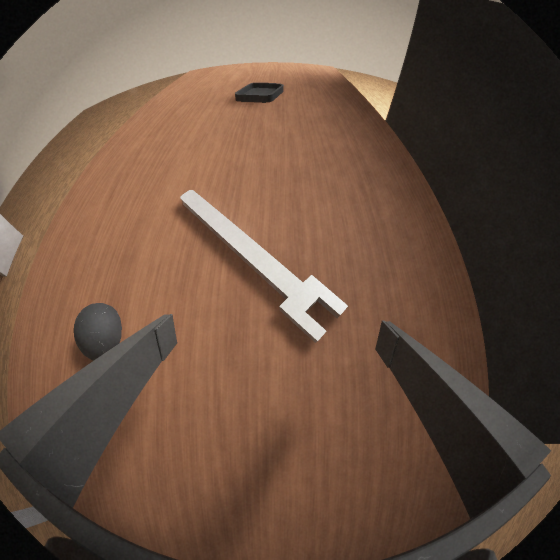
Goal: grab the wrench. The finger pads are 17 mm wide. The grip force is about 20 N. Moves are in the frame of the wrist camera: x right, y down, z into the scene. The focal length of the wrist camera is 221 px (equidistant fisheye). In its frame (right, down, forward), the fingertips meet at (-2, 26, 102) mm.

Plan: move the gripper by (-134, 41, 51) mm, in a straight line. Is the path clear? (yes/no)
no

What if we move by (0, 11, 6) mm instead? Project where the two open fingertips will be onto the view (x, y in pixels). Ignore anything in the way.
(181, 347) and (371, 352)

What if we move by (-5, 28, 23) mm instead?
(188, 363) and (352, 369)
